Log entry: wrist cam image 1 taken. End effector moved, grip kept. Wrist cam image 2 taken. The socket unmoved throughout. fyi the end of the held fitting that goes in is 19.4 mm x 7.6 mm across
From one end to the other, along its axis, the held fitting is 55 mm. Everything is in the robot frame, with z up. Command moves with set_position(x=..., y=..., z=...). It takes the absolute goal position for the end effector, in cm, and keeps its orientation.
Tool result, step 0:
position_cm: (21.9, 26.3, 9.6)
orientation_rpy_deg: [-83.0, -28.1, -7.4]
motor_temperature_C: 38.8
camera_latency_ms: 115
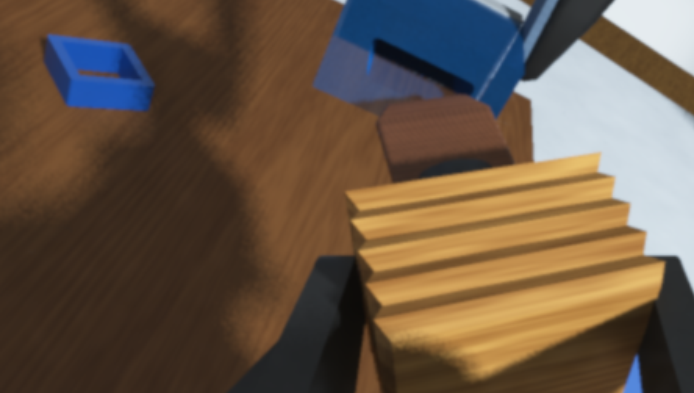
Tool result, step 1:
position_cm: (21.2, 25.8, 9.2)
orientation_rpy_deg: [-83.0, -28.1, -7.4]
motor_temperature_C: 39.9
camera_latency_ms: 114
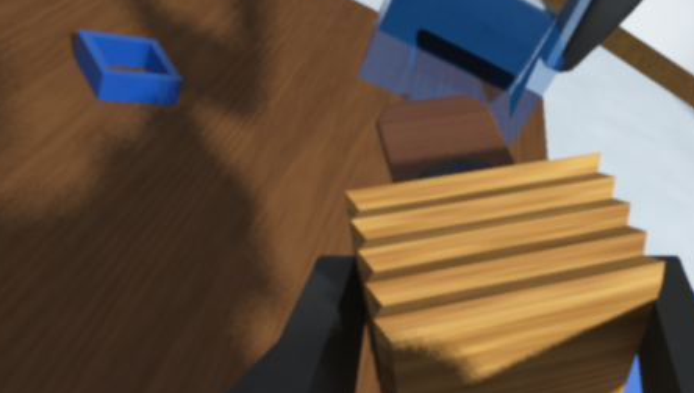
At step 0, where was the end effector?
(21.9, 26.3, 9.6)

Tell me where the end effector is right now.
(21.2, 25.8, 9.2)

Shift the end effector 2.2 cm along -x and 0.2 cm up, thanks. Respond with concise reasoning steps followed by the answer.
Now at (21.2, 25.8, 9.2)
Move by (-2.2, 0.0, 0.2)
x: 21.2 - 2.2 = 19.0
y: 25.8 + 0.0 = 25.8
z: 9.2 + 0.2 = 9.4
Final answer: set_position(x=19.0, y=25.8, z=9.4)
